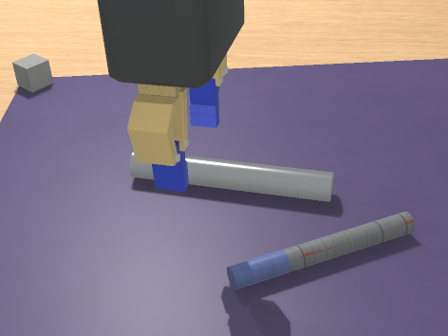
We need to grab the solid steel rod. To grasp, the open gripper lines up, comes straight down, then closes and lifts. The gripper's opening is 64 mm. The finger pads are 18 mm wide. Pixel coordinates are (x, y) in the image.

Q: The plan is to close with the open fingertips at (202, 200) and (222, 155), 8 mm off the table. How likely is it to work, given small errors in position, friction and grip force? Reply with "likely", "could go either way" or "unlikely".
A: likely
